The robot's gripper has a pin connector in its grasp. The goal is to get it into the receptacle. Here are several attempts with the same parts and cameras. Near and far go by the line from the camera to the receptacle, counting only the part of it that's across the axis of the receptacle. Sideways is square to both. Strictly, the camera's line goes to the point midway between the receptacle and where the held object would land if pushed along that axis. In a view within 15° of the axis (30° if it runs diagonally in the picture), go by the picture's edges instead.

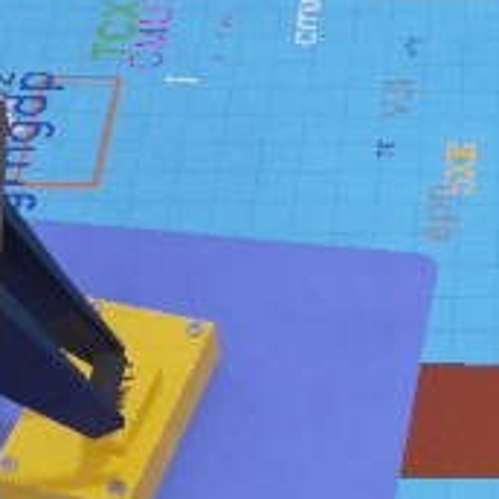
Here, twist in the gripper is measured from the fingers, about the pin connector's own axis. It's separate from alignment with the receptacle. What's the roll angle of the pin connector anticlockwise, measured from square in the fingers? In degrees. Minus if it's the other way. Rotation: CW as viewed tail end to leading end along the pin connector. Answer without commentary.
-28
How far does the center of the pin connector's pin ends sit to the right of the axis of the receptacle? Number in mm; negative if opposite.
+1.8
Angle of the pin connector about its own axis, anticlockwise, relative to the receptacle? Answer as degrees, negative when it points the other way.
-1

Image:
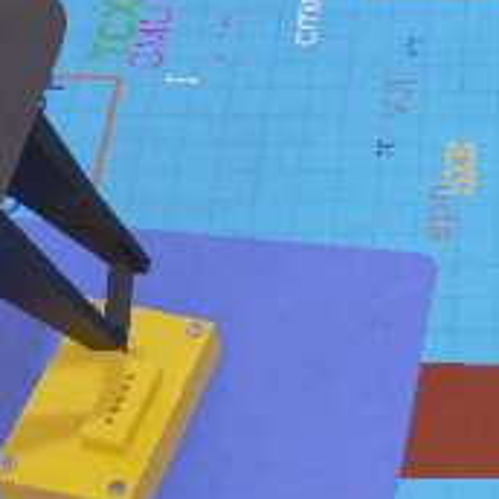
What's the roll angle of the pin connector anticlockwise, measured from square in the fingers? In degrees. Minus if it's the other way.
+12
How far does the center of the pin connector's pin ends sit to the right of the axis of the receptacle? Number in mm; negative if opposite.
+9.6
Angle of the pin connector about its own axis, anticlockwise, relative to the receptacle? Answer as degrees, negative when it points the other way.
+17

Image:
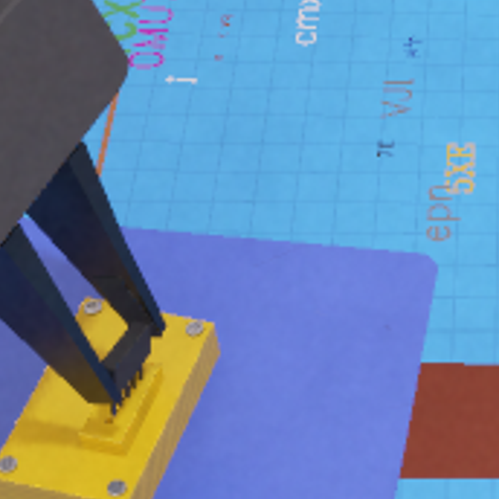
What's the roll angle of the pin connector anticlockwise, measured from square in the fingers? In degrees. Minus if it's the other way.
+2
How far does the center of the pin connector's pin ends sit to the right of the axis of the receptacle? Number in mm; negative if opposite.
+2.6
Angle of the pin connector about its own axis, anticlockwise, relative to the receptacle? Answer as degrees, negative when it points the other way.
-4

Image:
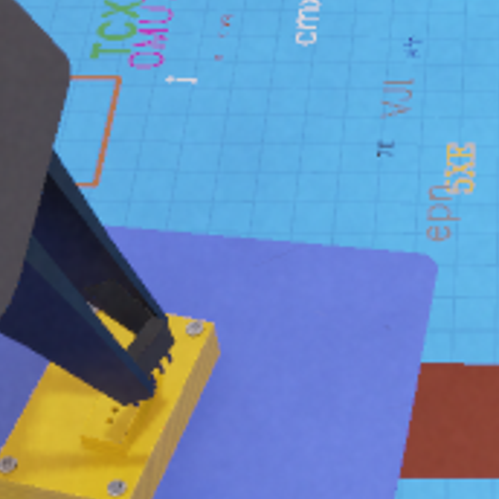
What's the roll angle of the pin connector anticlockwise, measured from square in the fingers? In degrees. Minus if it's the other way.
-29
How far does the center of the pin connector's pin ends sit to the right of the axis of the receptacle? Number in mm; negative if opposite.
+12.6
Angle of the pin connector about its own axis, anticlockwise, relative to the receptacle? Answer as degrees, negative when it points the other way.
-15

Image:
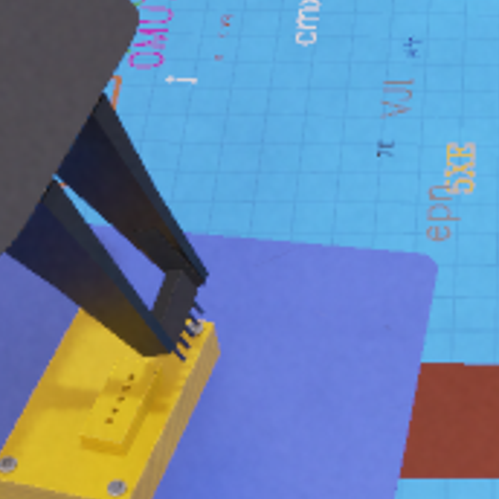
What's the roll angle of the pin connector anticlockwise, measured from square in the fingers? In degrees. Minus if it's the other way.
-1
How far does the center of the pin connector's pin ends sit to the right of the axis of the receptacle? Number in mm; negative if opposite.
+30.6
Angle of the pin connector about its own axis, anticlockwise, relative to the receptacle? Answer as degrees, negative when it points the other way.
0

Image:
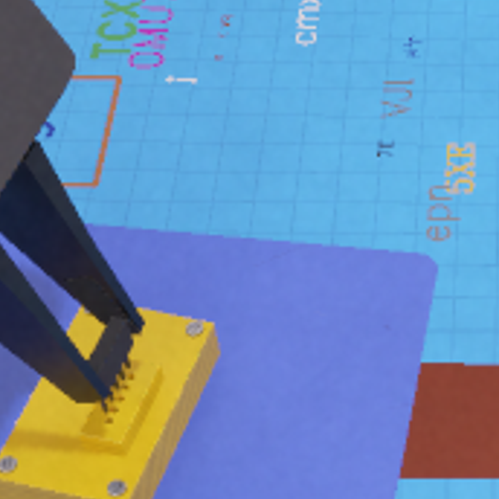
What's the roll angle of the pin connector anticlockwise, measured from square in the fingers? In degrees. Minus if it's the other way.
0
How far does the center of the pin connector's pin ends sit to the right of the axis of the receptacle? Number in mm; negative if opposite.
0.0
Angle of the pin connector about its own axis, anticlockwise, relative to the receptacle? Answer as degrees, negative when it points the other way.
0

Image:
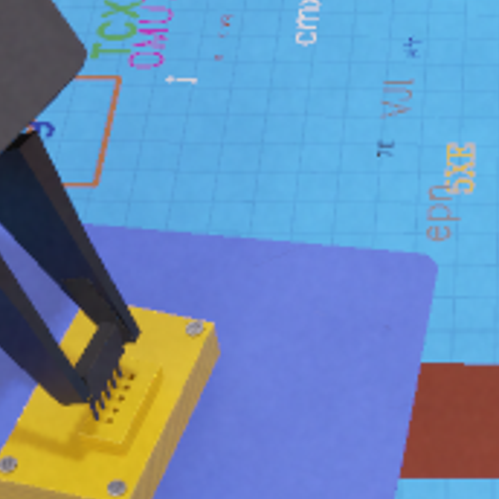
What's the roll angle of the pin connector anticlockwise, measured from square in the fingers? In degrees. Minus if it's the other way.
+8
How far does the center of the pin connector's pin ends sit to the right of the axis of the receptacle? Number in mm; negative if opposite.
-3.7
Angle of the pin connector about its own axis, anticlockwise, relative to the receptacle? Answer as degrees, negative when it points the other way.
0

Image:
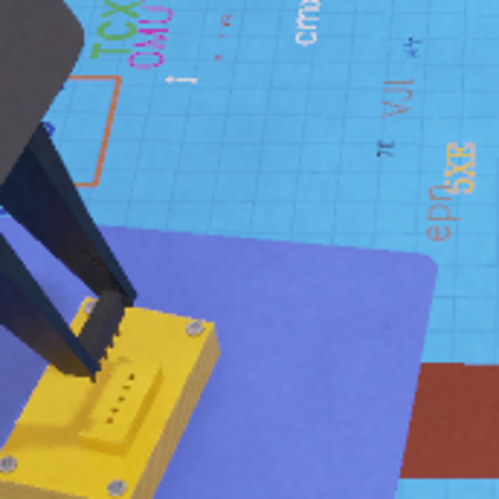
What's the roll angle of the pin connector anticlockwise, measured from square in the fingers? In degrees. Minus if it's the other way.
0
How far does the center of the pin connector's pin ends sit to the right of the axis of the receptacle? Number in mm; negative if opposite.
-0.7
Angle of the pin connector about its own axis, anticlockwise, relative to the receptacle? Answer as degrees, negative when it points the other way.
-3
